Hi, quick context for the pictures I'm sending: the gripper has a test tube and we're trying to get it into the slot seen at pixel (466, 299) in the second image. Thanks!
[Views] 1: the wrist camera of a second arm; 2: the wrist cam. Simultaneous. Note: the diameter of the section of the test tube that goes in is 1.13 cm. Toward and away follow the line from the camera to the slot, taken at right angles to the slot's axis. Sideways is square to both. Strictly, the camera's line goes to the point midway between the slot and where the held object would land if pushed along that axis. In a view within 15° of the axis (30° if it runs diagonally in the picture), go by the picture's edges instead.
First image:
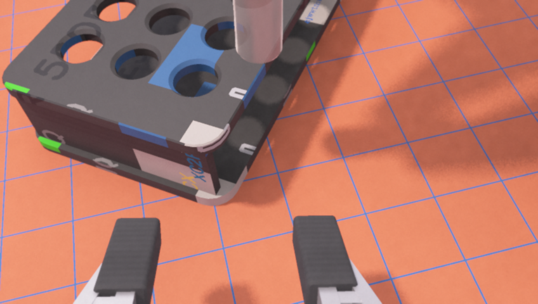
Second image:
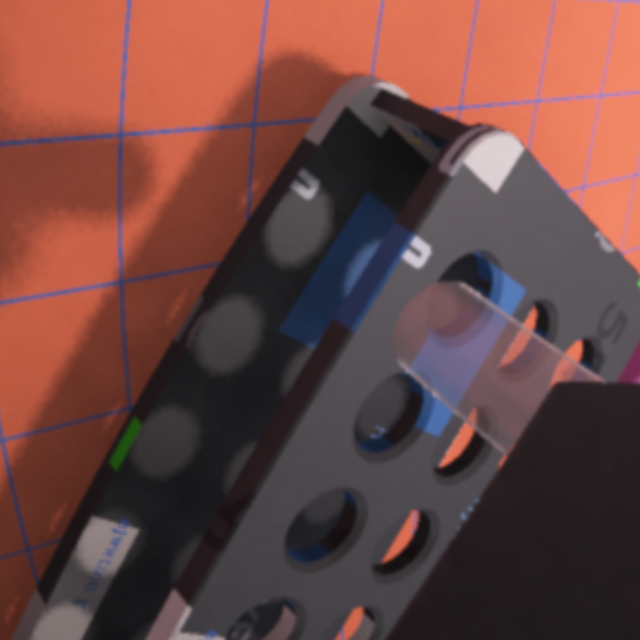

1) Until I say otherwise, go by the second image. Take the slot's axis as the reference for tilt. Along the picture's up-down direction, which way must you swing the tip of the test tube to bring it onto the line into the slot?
Downward

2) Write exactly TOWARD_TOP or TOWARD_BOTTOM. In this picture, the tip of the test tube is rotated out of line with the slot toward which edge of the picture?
TOWARD_TOP

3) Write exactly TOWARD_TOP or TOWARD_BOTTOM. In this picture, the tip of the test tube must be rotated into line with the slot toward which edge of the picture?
TOWARD_BOTTOM

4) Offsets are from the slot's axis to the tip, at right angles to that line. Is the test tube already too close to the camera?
Yes

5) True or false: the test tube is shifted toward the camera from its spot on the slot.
True

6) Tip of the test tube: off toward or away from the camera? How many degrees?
Away, 2°
